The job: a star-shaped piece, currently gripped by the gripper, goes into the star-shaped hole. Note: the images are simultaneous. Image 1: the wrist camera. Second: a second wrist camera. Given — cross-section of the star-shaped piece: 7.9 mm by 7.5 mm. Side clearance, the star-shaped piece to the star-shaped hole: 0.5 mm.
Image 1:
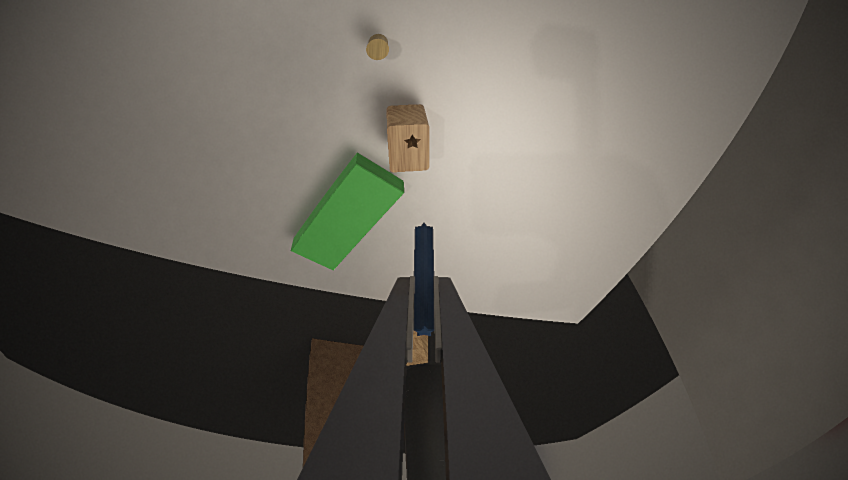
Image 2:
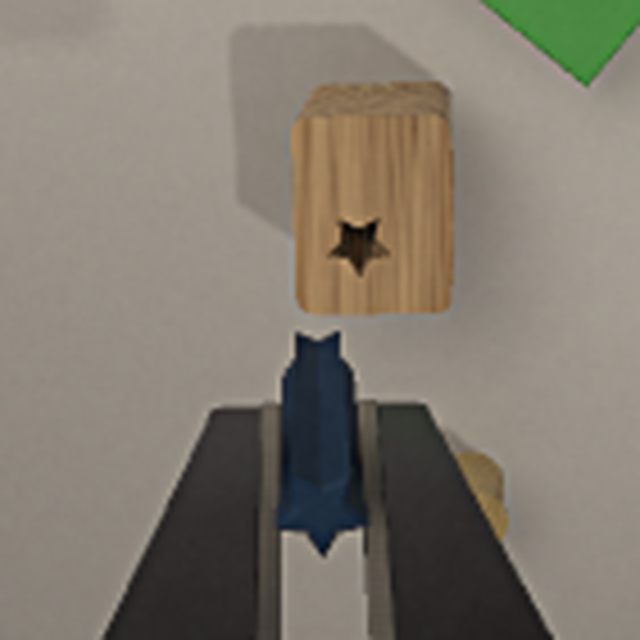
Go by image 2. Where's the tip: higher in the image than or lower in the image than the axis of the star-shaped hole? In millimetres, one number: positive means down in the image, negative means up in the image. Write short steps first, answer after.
Tip at [318, 358], star-shaped hole at [358, 245]
Gap along the axis ≈ 69.8 mm
Pushed straight in, it lands at [358, 211]
Its miss has a component of 34.2 px up in the image
Scale that way ≈ 6.28 px/mm
Offset = 34.2 / 6.28 = 5.4 mm
=> -5.4
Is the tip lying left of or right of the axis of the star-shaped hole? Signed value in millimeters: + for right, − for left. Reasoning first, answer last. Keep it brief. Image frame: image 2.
Tip at [318, 358], star-shaped hole at [358, 245]
Gap along the axis ≈ 69.8 mm
Pushed straight in, it lands at [358, 211]
Its miss has a component of 0.6 px left
Scale that way ≈ 6.5 px/mm
Offset = 0.6 / 6.5 = 0.1 mm
=> -0.1
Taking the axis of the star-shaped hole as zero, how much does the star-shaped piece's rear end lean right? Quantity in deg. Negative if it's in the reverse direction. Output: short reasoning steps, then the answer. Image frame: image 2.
Tip at [318, 358]
50 mm back along its center line: [321, 512]
If it were straight, that would be at [264, 551]
The difference has a component of 57.3 px right
At about 12.13 px/mm, that's 57.3 / 12.13 = 4.7 mm
Its rear end leans asin(4.7 / 50) = 5° that way, so its tip points left
=> 5
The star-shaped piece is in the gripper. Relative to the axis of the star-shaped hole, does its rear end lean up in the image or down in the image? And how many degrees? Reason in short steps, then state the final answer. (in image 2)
Tip at [318, 358]
50 mm back along its center line: [321, 512]
If it were straight, that would be at [264, 551]
The difference has a component of 39.5 px up in the image
At about 10.79 px/mm, that's 39.5 / 10.79 = 3.7 mm
Its rear end leans asin(3.7 / 50) = 4° that way, so its tip points down in the image
=> 4° up
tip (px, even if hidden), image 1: [423, 228]
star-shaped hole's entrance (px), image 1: [412, 142]
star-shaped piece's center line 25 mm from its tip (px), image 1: [423, 273]
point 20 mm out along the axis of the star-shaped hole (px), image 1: [415, 159]
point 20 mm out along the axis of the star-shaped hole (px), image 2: [349, 281]
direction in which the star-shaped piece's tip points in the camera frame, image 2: [0.00, 0.00, 1.00]
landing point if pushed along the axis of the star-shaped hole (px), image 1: [412, 150]
